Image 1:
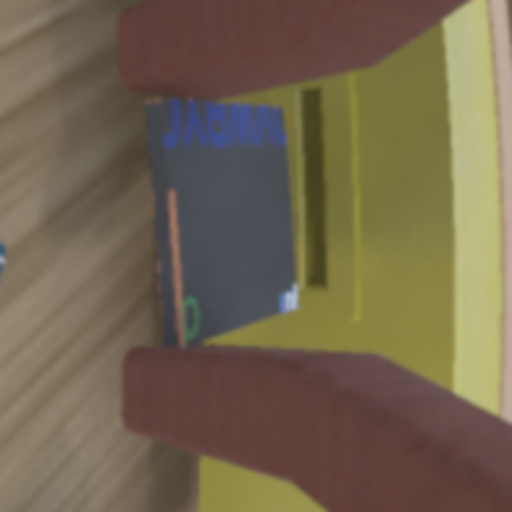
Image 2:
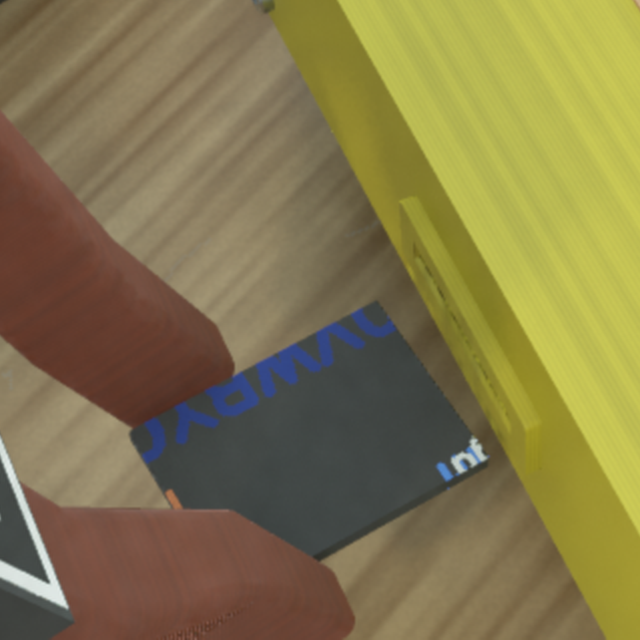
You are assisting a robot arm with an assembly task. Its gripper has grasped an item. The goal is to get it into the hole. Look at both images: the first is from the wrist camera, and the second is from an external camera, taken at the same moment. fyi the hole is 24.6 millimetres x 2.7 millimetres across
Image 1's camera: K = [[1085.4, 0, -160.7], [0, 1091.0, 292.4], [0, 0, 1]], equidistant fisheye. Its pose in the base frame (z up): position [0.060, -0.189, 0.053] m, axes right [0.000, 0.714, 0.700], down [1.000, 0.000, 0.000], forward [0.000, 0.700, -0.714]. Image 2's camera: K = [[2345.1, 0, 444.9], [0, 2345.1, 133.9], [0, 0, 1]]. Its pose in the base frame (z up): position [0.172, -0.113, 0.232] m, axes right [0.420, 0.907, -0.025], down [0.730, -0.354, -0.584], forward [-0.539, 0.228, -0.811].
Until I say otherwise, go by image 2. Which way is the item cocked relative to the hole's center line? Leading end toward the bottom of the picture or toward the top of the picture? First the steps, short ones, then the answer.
Leading end at (432, 381)
20 mm back along its center line: (276, 466)
If it were straight, that would be at (267, 449)
The difference has a component of 18.5 px toward the bottom of the picture
At about 9.15 px/mm, that's 18.5 / 9.15 = 2.0 mm
Its tail end leans asin(2.0 / 20) = 6° that way, so its leading end points toward the top of the picture
Final answer: up

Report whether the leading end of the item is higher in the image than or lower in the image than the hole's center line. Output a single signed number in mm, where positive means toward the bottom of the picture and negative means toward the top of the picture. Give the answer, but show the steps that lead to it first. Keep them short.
Leading end at (432, 381), hole at (460, 336)
Gap along the axis ≈ 4.9 mm
Pushed straight in, it lands at (471, 364)
Its miss has a component of 30.7 px toward the bottom of the picture
Scale that way ≈ 8.93 px/mm
Offset = 30.7 / 8.93 = 3.4 mm
Final answer: 3.4

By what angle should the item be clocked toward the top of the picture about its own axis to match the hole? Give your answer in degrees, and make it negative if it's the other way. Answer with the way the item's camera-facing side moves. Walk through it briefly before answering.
Across its leading end, its midline runs from (377, 304) to (489, 461)
Matched to the hole, that would run from (377, 304) to (489, 462)
So it's rolled about 0°
Final answer: 0

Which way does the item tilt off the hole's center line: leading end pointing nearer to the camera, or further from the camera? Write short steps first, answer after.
Leading end at (432, 381)
20 mm back along its center line: (276, 466)
If it were straight, that would be at (267, 449)
The difference has a component of 1.2 px nearer to the camera
At about 1.01 px/mm, that's 1.2 / 1.01 = 1.2 mm
Its tail end leans asin(1.2 / 20) = 3° that way, so its leading end points further from the camera
Final answer: further

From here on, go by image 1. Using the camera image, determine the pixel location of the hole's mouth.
(312, 186)

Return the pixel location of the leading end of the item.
(284, 207)

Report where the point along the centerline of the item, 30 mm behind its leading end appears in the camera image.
(172, 223)

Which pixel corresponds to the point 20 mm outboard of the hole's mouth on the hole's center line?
(248, 170)

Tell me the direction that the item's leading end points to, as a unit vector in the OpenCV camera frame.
[0.71, -0.12, 0.70]

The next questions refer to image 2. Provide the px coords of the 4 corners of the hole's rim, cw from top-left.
(415, 246), (508, 417), (508, 429), (415, 259)

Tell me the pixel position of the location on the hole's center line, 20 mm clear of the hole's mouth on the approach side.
(296, 403)

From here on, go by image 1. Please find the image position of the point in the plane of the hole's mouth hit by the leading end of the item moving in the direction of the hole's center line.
(298, 210)

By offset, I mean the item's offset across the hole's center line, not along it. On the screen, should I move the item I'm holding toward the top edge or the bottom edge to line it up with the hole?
top
